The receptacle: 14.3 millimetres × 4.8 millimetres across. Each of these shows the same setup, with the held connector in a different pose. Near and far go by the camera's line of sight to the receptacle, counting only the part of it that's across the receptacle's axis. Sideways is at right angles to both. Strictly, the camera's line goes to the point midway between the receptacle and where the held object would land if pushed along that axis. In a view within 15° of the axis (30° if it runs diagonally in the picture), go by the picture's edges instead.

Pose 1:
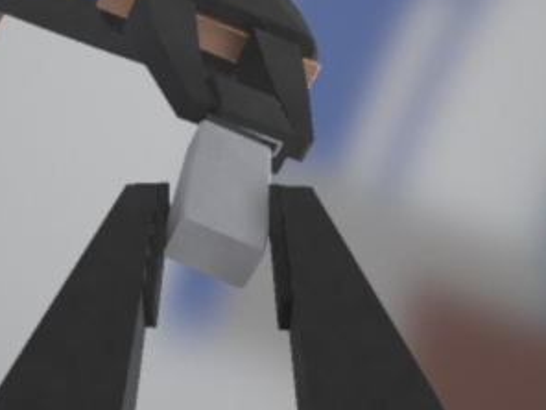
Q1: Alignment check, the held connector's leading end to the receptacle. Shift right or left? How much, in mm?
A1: Right, 4 mm
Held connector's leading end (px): (230, 131)
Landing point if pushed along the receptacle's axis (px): (226, 117)

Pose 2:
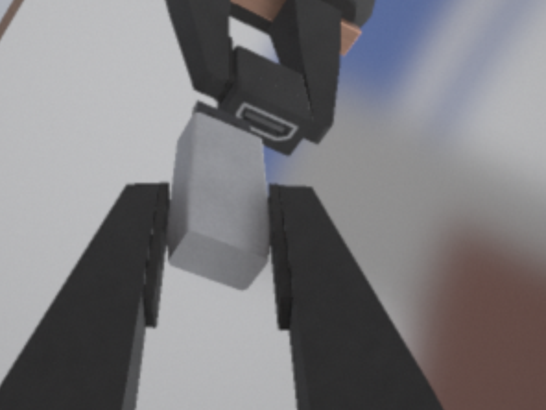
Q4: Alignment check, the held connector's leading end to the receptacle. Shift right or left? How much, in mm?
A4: Right, 11 mm
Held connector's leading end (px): (219, 117)
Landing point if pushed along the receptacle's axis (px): (220, 101)

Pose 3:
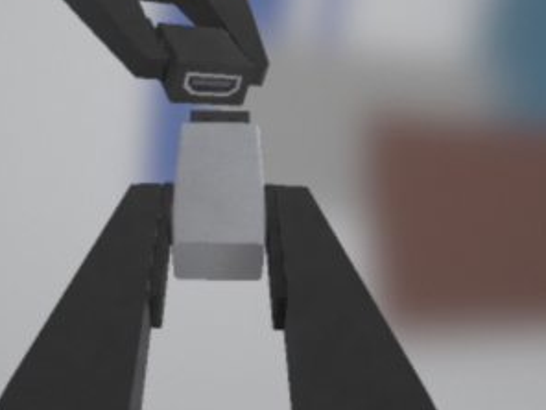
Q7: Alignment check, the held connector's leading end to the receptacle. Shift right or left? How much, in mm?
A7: Right, 3 mm
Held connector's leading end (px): (219, 117)
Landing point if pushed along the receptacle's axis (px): (198, 80)
